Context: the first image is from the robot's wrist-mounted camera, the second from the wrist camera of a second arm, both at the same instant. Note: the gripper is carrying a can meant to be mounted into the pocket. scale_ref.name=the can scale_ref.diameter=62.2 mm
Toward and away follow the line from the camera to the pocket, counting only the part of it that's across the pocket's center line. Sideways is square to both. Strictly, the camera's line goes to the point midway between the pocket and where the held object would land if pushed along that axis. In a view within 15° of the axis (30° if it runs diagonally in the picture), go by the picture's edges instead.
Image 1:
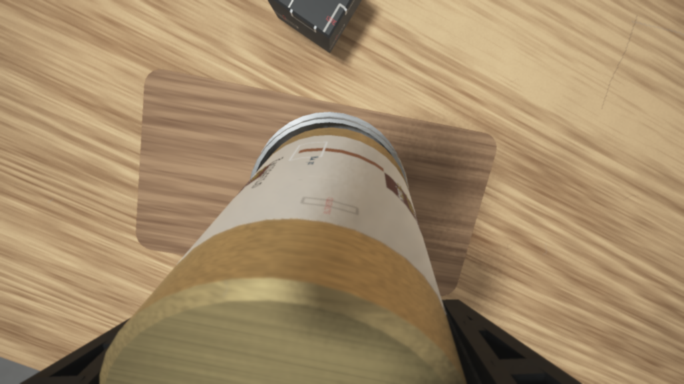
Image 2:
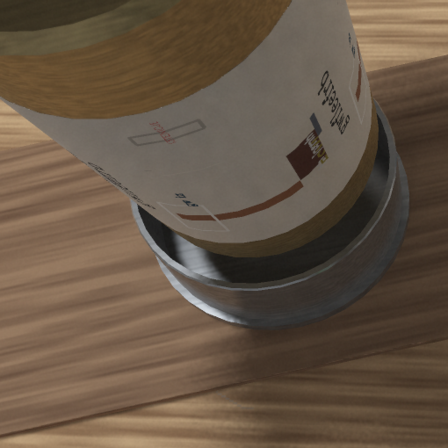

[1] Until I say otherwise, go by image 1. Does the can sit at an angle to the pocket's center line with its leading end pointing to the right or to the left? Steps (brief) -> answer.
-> Leading end at [332, 199]
50 mm back along its center line: [317, 270]
If it were straight, that would be at [333, 245]
The difference has a component of 15.8 px to the left
At about 3.52 px/mm, that's 15.8 / 3.52 = 4.5 mm
Its back end leans asin(4.5 / 50) = 5° that way, so its leading end points to the right
Answer: right
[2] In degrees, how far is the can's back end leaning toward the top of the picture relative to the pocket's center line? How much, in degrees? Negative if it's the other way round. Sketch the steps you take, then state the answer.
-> Leading end at [332, 199]
50 mm back along its center line: [317, 270]
If it were straight, that would be at [333, 245]
The difference has a component of 25.4 px toward the bottom of the picture
At about 3.25 px/mm, that's 25.4 / 3.25 = 7.8 mm
Its back end leans asin(7.8 / 50) = 9° that way, so its leading end points toward the top of the picture
Answer: -9
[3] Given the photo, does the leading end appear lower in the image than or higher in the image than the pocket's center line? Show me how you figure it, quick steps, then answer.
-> Leading end at [332, 199], pocket at [328, 200]
Gap along the axis ≈ 7.1 mm
Pushed straight in, it lands at [332, 195]
Its miss has a component of 4.2 px toward the top of the picture
Scale that way ≈ 2.19 px/mm
Offset = 4.2 / 2.19 = 1.9 mm
Answer: higher
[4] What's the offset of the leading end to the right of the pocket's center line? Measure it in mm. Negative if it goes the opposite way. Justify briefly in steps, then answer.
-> Leading end at [332, 199], pocket at [328, 200]
Gap along the axis ≈ 7.1 mm
Pushed straight in, it lands at [332, 195]
Its miss has a component of 3.8 px to the right
Scale that way ≈ 2.27 px/mm
Offset = 3.8 / 2.27 = 1.7 mm
Answer: +1.7
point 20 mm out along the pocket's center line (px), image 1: [328, 213]
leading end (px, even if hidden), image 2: [258, 141]
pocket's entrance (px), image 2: [261, 165]
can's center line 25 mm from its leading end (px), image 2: [226, 95]
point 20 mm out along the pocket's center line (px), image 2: [240, 119]
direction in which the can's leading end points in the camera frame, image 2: [0.09, 0.19, 0.98]
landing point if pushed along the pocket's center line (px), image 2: [265, 157]
